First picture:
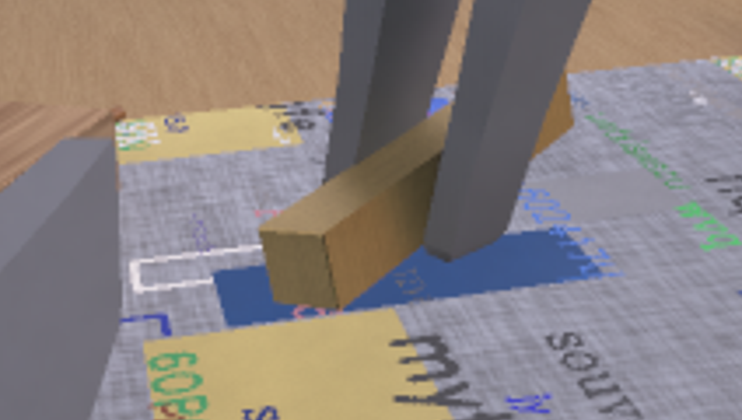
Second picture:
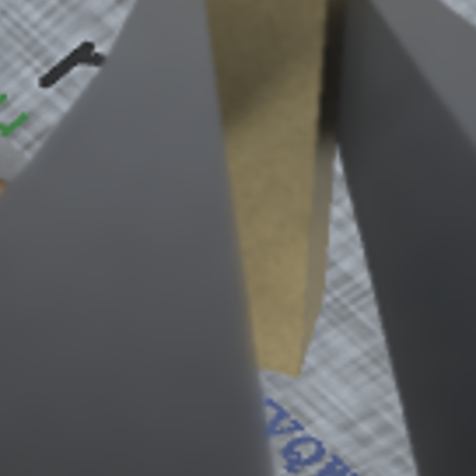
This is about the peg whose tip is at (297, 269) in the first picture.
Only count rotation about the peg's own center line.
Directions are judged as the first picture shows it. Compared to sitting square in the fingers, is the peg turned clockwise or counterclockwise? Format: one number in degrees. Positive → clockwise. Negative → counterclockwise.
-19

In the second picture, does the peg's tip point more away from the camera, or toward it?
Away

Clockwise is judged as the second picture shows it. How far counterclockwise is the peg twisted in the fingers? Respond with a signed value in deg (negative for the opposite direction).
-19
